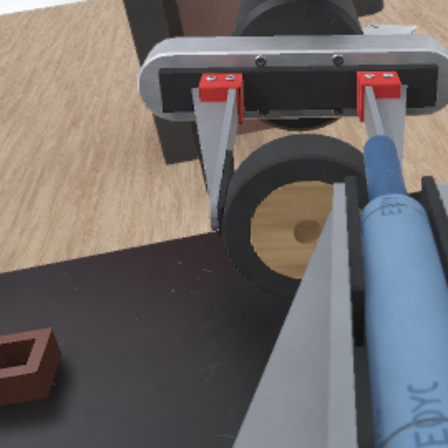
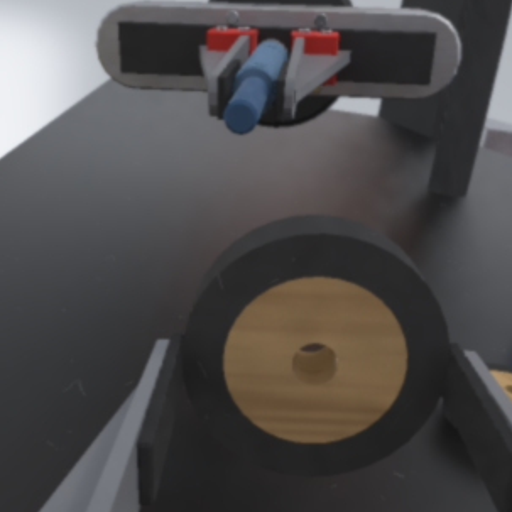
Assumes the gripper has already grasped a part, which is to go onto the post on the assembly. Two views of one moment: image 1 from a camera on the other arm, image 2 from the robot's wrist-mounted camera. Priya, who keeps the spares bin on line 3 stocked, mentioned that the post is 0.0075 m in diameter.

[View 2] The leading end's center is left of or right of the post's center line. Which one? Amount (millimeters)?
right, 21.9 mm
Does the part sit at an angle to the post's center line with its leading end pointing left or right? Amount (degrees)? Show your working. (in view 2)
Leading end at [310, 333]
10 mm back along its center line: [313, 353]
If it were straight, that would be at [309, 357]
The difference has a component of 2.6 px right
At about 5.3 px/mm, that's 2.6 / 5.3 = 0.5 mm
Its tail end leans asin(0.5 / 10) = 3° that way, so its leading end points left
=> left, 3°
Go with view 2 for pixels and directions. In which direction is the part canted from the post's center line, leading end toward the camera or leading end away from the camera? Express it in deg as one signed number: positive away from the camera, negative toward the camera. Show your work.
If it were straight, the part would be seen about 27° from end-on
It's seen about 23° from end-on
Its tail end leans 27 - 23 = 4° toward the camera, so its leading end points away from the camera
=> 4
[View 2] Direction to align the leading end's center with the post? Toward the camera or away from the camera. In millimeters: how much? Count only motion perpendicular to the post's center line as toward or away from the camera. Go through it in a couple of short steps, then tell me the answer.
View 2: leading end at [310, 333], post at [240, 117]
View 1: leading end at [308, 232], post at [379, 149]
Let g be the gap along the axis, d the offset away from view 2's camera, and s the offset to the right in view 2
s ≈ 21.9 mm
In view 2 it looks 29.6 mm out along the axis: 0.2 g + 0.92 d - 0.34 s = 29.6
In view 1 it looks -19.7 mm out along the axis: 0.36 g - 0.93 d + 0.07 s = -19.7
Solving: g = 28.8 mm, d = 34.0 mm
=> toward, 34.0 mm
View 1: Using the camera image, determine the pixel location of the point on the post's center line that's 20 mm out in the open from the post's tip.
[374, 121]
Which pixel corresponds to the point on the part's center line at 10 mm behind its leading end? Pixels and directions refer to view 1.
[307, 214]
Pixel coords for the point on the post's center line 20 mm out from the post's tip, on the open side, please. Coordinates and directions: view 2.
[230, 137]
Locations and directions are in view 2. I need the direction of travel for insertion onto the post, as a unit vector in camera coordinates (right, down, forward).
[0.08, -0.46, 0.88]
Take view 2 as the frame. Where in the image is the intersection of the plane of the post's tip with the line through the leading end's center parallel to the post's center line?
[311, 278]
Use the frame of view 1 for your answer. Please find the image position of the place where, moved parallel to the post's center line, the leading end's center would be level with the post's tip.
[304, 286]
